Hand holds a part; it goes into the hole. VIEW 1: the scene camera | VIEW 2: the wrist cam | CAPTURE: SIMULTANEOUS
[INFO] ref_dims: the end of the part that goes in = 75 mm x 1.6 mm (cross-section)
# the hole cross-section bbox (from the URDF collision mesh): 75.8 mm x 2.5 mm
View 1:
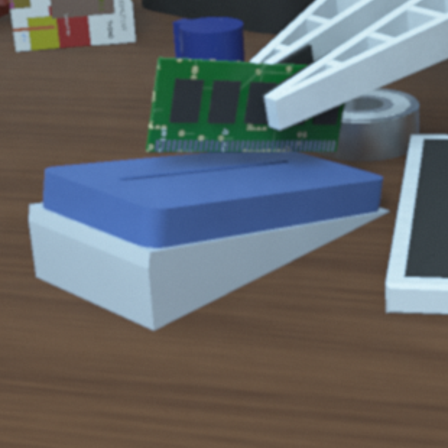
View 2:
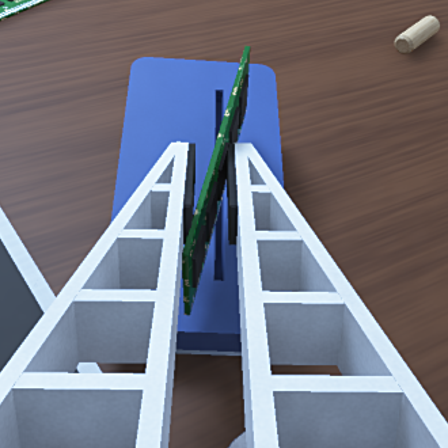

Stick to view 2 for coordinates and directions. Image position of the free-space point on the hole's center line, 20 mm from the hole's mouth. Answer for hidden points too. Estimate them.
[225, 132]
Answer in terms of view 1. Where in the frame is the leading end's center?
[246, 151]
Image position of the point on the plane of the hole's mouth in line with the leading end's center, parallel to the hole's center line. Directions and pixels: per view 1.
[244, 166]
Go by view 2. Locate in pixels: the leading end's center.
[218, 202]
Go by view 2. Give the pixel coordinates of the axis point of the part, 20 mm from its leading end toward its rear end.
[219, 160]
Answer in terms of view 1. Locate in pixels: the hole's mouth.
[211, 169]
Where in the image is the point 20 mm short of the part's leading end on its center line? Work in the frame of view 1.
[255, 93]
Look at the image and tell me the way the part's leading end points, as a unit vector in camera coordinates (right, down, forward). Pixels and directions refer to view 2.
[-0.02, 0.66, 0.75]
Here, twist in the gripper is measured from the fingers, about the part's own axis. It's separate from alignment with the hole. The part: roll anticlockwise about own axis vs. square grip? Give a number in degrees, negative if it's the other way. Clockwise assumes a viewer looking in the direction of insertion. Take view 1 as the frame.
-13
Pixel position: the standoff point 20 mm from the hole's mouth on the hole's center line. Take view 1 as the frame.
[217, 108]
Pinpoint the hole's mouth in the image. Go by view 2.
[219, 174]
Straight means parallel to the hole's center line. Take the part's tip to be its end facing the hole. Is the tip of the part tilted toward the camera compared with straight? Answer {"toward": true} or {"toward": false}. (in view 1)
{"toward": false}
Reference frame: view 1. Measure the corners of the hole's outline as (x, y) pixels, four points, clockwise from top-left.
[120, 178], [285, 160], [290, 162], [125, 180]
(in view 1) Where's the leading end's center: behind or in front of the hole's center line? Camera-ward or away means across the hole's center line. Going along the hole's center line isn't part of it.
behind
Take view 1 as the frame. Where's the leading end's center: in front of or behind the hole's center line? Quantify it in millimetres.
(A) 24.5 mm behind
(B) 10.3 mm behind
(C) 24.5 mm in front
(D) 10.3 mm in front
B
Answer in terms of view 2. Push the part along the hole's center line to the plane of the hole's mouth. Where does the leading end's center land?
[217, 212]
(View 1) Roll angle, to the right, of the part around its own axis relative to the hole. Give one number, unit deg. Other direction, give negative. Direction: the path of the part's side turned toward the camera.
-13
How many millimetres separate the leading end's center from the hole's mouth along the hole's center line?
5.1 mm
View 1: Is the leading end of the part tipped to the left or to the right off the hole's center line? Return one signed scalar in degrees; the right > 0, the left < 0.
-3
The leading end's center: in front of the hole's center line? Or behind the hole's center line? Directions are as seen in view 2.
in front
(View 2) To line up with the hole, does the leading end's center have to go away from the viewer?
yes
